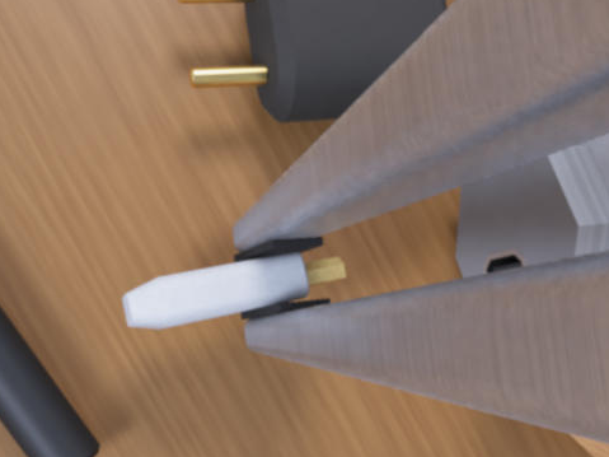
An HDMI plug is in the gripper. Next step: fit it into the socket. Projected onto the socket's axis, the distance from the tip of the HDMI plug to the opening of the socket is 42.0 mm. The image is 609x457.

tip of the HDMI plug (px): (333, 269)
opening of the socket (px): (503, 268)
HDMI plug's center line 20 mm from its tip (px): (242, 287)
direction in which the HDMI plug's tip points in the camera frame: [0.93, -0.19, 0.32]
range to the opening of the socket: 17.5 cm
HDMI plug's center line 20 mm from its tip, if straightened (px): (240, 278)
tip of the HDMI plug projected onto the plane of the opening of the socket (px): (505, 253)
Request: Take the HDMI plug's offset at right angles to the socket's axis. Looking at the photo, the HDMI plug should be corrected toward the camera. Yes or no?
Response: No
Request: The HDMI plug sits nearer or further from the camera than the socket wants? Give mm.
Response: Nearer, 1.4 mm.
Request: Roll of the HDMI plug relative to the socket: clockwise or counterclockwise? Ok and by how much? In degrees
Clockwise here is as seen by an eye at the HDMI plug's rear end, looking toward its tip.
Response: 0°
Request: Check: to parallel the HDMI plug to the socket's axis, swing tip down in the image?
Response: yes
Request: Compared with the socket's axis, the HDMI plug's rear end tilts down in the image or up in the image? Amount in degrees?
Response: down, 5°
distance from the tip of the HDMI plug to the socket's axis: 3.7 mm
